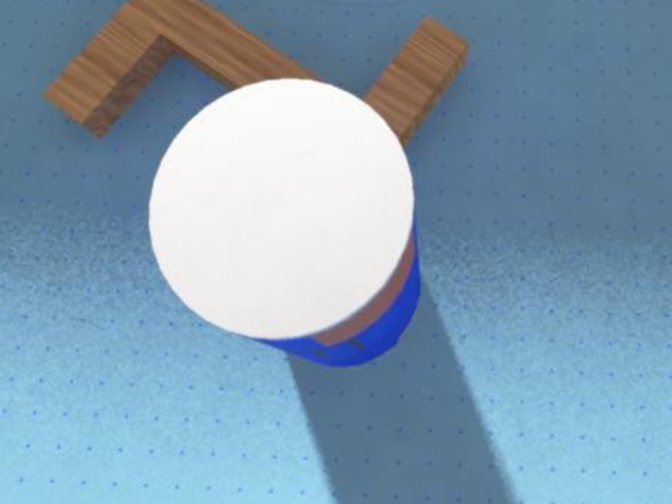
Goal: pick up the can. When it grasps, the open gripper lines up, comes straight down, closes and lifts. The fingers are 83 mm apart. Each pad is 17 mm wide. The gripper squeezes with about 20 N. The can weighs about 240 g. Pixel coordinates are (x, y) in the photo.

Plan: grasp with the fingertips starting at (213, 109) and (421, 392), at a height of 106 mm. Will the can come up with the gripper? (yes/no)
yes
